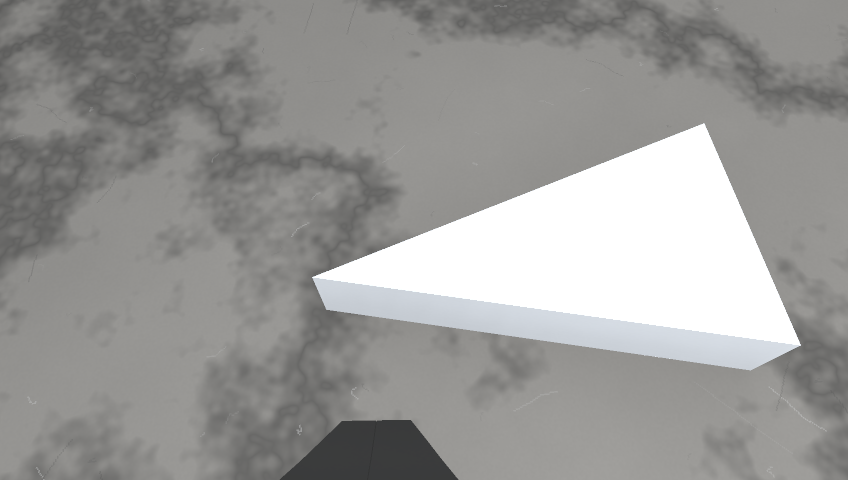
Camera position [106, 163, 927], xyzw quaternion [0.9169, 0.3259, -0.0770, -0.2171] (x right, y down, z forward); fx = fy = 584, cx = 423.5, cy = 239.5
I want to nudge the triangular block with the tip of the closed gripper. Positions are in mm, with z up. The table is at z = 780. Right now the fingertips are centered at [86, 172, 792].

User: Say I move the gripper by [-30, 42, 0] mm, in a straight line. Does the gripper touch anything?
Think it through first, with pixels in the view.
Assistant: Path of the gripper's tip: [377, 433] to [398, 226]
Height above the table: 12 mm to 12 mm
After 28 mm, a finger hits the triangular block at [419, 300].
Answer: Yes

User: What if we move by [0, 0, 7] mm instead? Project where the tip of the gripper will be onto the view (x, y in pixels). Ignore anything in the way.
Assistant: [374, 428]
